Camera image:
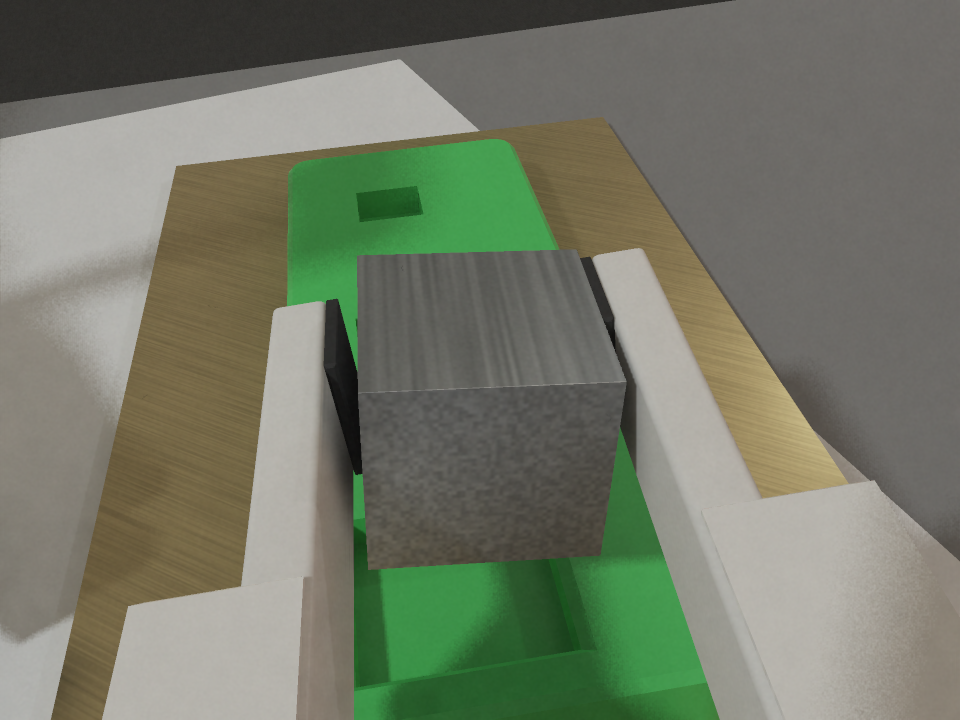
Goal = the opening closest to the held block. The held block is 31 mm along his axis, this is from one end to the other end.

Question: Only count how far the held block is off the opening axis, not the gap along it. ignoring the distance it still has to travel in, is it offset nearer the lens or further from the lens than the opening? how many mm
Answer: nearer the lens, 2.5 mm
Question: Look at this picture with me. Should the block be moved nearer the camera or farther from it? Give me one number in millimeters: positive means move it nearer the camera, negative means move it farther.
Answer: -2.5 mm
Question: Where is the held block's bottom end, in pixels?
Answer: [474, 482]
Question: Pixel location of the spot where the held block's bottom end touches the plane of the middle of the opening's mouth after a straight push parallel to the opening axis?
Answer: [481, 581]
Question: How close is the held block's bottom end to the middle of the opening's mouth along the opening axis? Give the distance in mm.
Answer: 23.0 mm
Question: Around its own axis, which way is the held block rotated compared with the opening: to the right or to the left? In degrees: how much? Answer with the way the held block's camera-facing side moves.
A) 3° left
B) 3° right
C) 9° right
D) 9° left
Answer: A
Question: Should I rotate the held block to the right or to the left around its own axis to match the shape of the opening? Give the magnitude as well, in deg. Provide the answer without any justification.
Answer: 3° right
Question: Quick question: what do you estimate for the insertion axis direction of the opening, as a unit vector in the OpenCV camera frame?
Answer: [0.05, 0.80, 0.60]
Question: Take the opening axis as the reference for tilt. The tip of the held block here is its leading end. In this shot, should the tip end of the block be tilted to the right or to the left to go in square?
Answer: It should be tilted to the right.
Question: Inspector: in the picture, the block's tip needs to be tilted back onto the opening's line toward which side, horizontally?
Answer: Right
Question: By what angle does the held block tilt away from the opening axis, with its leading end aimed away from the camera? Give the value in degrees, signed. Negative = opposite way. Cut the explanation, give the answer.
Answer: 0
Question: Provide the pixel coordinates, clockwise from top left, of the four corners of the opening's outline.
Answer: [344, 513], [535, 484], [581, 641], [354, 679]
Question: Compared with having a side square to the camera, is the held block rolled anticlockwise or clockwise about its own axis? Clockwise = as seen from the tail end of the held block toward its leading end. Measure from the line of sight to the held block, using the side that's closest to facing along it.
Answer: anticlockwise
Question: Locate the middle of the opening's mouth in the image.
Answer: [453, 572]
